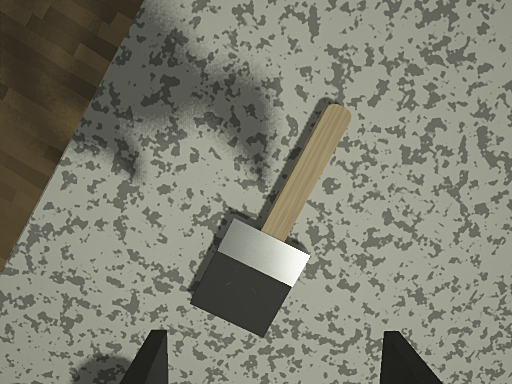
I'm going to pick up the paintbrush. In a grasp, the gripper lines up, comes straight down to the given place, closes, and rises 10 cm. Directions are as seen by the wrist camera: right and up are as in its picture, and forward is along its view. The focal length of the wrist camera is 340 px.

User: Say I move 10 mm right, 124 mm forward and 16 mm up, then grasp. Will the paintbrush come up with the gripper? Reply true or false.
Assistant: false

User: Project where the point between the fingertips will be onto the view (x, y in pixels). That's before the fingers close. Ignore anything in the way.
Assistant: (278, 252)

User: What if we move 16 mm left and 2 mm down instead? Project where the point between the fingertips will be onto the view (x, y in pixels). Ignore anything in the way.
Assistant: (232, 364)

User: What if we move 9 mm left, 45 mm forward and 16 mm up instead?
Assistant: (251, 280)
